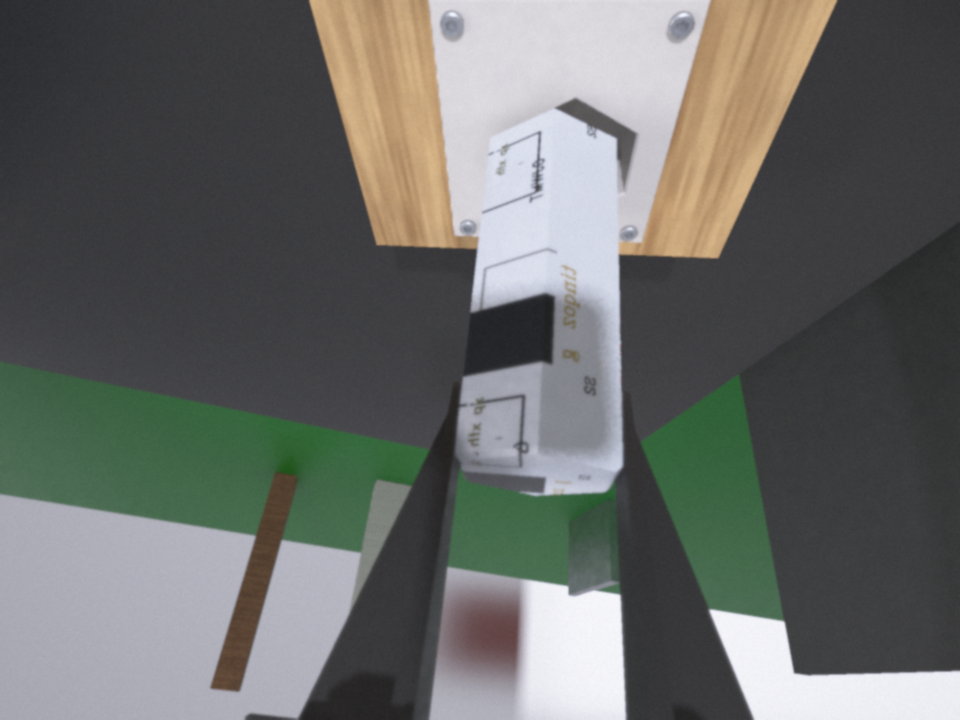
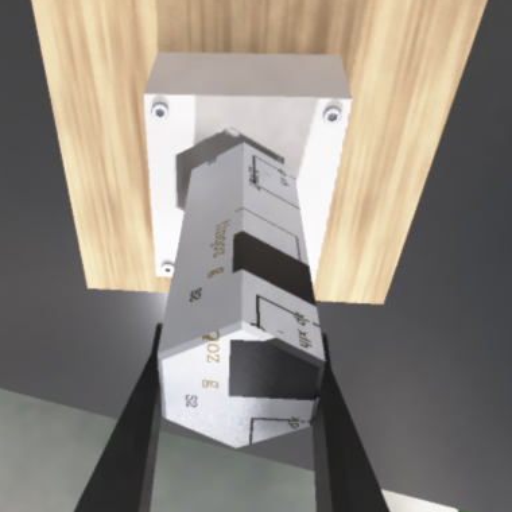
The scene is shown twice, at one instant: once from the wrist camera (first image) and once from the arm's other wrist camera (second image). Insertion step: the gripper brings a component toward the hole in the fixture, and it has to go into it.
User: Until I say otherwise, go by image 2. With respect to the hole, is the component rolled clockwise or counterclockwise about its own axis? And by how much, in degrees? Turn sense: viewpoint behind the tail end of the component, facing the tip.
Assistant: counterclockwise, 1 deg
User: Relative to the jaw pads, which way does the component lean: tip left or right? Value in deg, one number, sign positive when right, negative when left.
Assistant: 0
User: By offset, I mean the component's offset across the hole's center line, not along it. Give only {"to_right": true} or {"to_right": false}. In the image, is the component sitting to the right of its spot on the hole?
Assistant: {"to_right": true}
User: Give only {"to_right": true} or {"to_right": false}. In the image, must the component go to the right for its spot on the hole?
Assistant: {"to_right": false}
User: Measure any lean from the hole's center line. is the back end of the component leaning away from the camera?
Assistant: no
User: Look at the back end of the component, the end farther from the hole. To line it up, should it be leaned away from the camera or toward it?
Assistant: Away
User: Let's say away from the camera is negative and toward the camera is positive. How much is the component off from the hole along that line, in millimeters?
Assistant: -3.0 mm
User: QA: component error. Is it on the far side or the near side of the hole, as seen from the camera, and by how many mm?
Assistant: Far side, 3.0 mm
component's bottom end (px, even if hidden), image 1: [551, 162]
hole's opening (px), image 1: [568, 164]
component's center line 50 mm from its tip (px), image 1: [544, 303]
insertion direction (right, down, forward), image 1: [0.09, -0.84, 0.54]
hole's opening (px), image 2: [227, 183]
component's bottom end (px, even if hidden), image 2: [241, 195]
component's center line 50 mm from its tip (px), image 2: [240, 274]
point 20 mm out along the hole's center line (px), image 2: [224, 216]
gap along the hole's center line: 2.8 mm
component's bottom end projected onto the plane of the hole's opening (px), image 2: [241, 191]
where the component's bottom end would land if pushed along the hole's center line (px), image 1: [551, 156]
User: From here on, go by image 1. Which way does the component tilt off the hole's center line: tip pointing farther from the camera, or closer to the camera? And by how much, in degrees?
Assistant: closer, 7 deg
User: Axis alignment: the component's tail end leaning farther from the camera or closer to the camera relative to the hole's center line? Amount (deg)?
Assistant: farther, 7 deg
